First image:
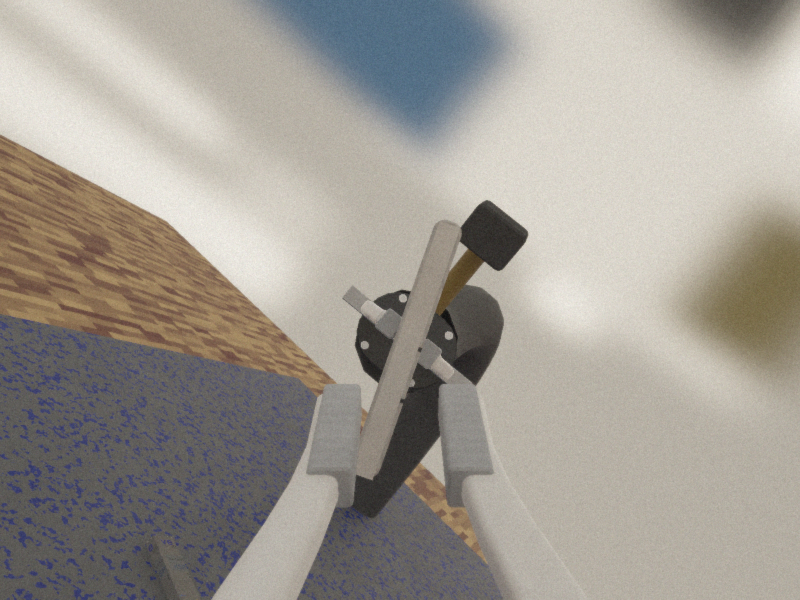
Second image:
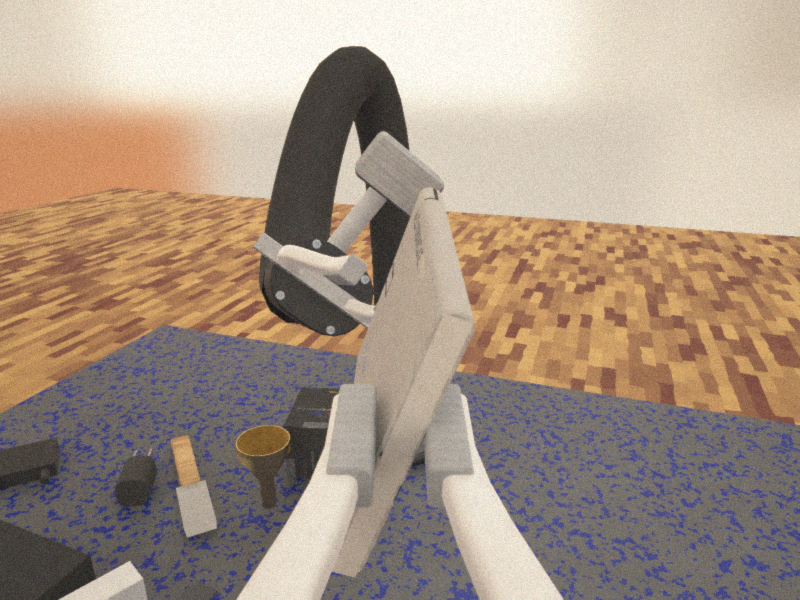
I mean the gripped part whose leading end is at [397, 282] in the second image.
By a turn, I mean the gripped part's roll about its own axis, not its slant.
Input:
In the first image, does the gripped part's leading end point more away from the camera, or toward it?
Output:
toward
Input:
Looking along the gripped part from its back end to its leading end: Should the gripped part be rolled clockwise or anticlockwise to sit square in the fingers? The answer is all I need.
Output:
anticlockwise
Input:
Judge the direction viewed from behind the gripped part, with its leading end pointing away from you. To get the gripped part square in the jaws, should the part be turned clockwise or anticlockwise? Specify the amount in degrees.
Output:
anticlockwise, 20°
